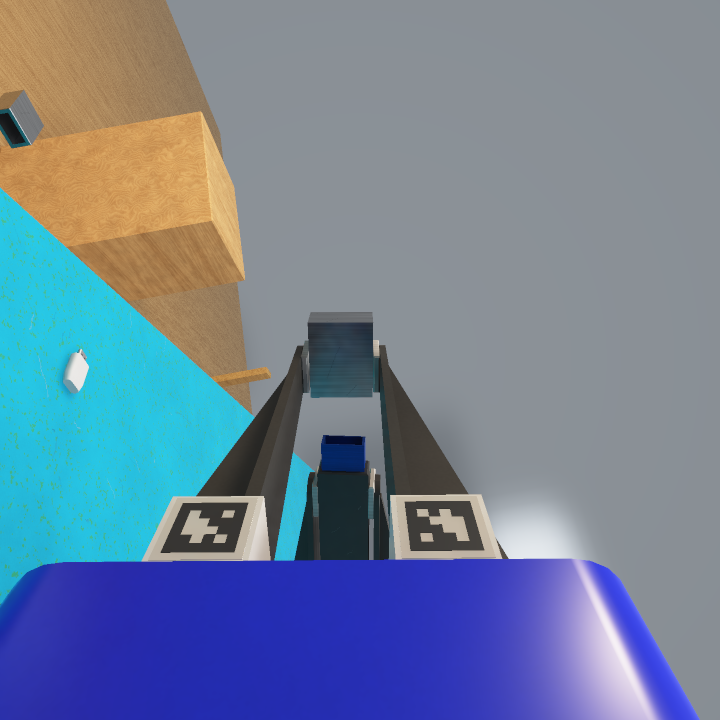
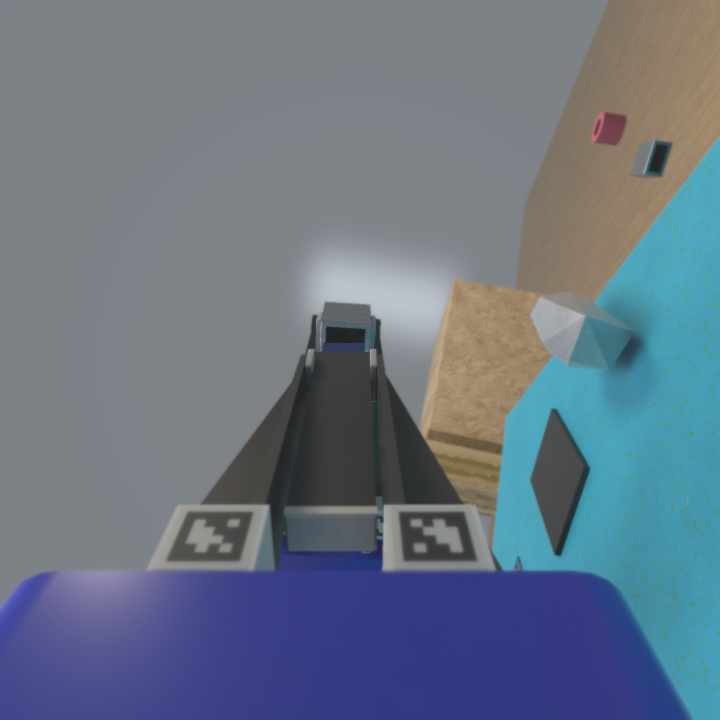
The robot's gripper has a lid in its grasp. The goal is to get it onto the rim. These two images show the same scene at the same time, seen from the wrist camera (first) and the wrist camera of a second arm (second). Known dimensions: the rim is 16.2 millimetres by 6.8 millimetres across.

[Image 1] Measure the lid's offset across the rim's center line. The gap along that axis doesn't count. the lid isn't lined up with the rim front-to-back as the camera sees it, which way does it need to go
back, away from the camera
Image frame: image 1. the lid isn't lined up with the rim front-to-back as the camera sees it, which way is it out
forward, toward the camera
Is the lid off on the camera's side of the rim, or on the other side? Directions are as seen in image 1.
the camera's side
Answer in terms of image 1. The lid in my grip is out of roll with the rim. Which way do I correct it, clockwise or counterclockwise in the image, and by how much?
Clockwise, by 4°.
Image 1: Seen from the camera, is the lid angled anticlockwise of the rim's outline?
Yes
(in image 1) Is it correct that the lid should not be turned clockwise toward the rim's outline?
No
